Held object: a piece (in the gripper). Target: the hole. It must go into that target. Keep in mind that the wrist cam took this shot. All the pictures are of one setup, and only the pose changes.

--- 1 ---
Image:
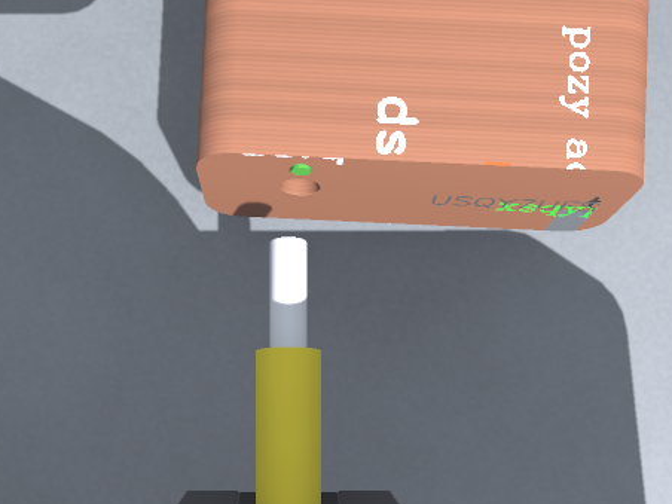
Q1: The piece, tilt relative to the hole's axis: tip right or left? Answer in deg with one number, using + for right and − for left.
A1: -3
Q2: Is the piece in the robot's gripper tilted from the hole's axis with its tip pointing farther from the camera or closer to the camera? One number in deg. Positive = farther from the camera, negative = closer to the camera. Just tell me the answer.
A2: -4
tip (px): (288, 241)
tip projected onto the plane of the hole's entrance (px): (291, 168)

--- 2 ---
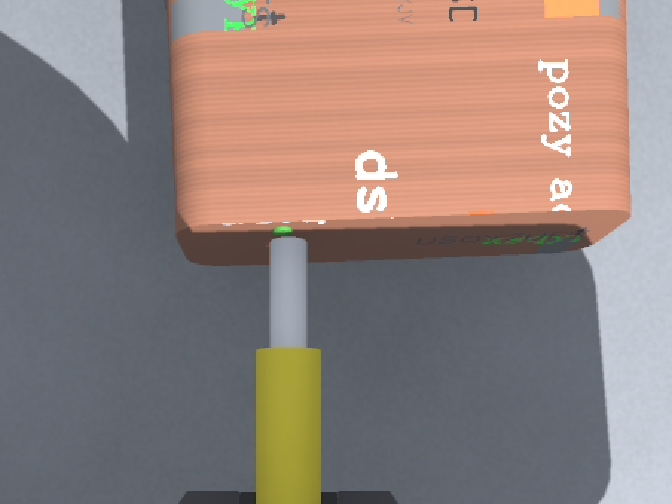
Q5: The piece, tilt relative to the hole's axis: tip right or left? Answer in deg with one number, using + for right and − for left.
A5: 2
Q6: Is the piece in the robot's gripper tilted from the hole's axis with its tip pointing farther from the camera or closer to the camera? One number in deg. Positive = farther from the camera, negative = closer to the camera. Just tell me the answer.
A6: 0
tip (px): (288, 241)
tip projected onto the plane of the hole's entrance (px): (288, 233)

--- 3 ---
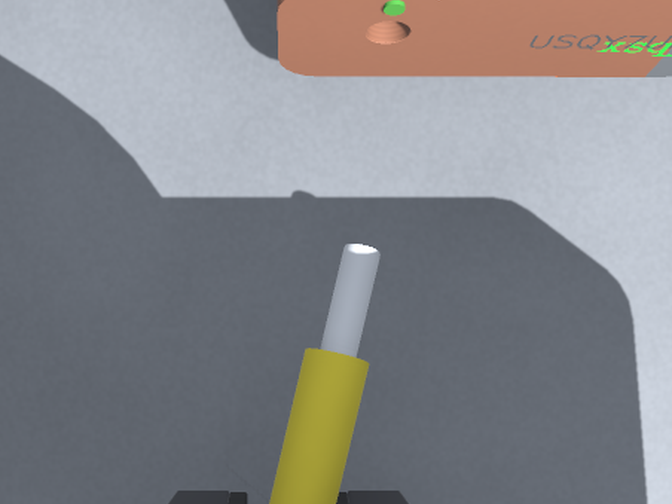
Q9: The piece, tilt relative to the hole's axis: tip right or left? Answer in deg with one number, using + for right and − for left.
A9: 13
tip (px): (362, 249)
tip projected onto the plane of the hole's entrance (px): (363, 42)

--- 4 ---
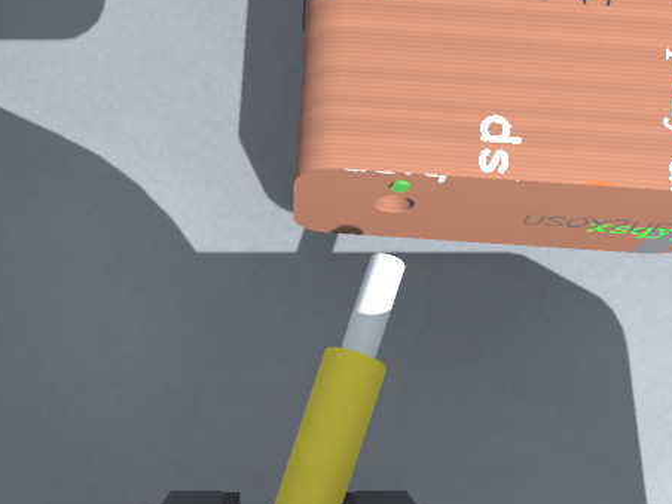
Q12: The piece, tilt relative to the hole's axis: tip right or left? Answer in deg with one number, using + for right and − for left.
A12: 14
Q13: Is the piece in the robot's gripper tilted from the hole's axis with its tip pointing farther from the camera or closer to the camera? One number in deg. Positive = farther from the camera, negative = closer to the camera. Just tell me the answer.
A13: 2
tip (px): (388, 260)
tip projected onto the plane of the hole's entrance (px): (392, 199)

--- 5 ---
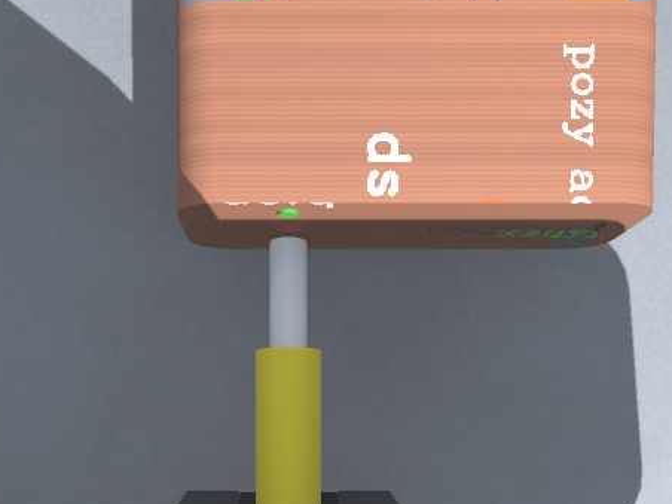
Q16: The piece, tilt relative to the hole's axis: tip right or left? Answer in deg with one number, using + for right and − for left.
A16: 0
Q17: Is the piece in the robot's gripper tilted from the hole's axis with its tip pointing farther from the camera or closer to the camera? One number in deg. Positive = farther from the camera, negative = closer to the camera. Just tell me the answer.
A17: 0
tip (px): (288, 241)
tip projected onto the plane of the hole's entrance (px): (288, 225)

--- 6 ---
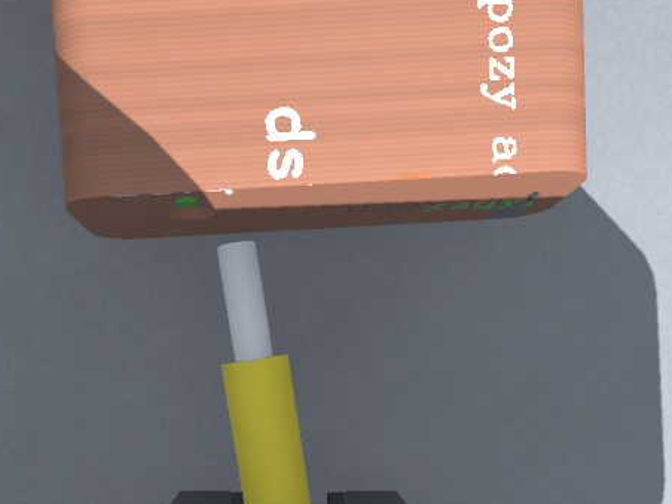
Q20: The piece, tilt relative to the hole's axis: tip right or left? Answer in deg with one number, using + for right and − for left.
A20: -6
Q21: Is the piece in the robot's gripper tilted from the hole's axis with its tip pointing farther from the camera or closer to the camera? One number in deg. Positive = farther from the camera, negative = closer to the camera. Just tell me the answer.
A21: -5
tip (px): (235, 244)
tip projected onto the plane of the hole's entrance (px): (234, 218)

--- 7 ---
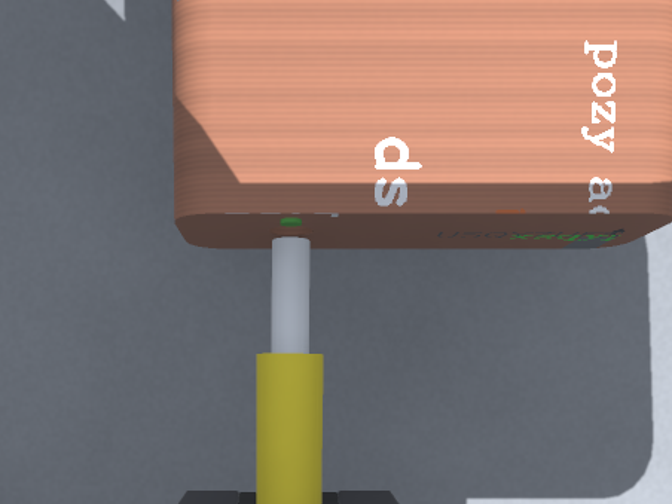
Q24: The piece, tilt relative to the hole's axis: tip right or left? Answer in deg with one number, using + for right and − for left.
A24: 0
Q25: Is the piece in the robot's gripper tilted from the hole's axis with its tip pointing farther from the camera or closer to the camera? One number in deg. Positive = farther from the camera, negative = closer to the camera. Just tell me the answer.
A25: -2
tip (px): (291, 240)
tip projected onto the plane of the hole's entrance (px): (291, 233)

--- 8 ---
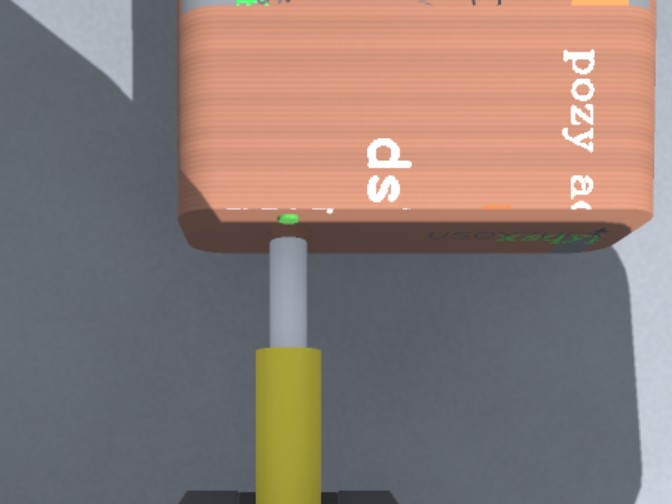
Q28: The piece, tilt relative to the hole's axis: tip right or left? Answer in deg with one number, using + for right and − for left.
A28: 0
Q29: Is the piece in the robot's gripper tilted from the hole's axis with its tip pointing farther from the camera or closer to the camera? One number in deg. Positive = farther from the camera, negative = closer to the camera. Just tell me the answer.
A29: 0
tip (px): (288, 241)
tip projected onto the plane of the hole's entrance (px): (288, 230)
